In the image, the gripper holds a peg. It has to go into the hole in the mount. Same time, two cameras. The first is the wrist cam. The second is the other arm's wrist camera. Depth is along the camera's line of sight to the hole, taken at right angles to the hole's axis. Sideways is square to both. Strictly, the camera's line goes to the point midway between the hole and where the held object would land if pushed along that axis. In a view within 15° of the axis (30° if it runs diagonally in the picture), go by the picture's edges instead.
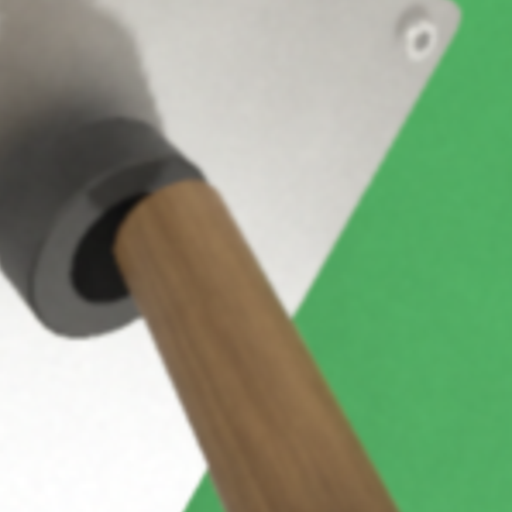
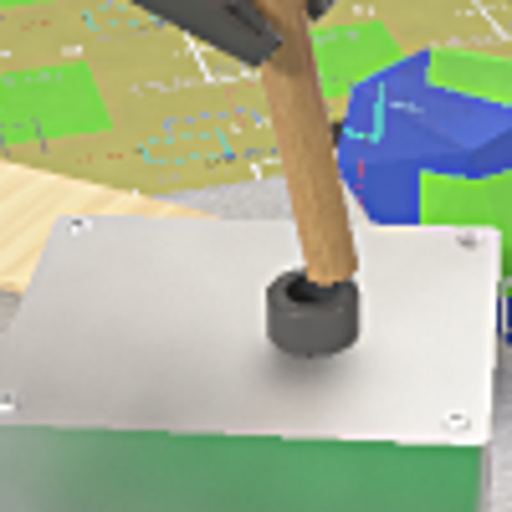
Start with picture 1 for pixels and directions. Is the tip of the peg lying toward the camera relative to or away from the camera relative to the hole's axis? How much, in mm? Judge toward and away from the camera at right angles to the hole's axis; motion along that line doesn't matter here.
Toward, 1.5 mm
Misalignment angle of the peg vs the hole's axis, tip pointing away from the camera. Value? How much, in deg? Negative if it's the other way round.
-2
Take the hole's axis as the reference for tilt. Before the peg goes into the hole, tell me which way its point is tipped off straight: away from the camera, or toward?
Toward
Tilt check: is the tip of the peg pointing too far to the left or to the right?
right
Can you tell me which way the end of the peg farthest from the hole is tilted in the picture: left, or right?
Left
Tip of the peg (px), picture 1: [171, 228]
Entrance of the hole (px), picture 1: [127, 247]
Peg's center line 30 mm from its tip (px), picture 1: [303, 496]
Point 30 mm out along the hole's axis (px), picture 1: [303, 442]
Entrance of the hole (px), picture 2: [312, 290]
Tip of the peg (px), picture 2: [333, 269]
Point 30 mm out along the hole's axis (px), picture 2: [308, 137]
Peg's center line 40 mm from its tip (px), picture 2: [286, 56]
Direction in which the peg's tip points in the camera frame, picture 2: [0.20, 0.81, 0.55]
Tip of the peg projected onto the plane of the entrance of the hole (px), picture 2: [333, 290]
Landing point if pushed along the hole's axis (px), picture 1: [150, 207]
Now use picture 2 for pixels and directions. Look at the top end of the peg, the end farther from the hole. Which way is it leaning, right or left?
Left
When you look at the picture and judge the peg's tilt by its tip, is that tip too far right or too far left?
The tip is too far right.
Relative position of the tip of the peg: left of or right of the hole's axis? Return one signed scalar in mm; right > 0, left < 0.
3.6
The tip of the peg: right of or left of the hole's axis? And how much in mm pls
Right, 3.6 mm
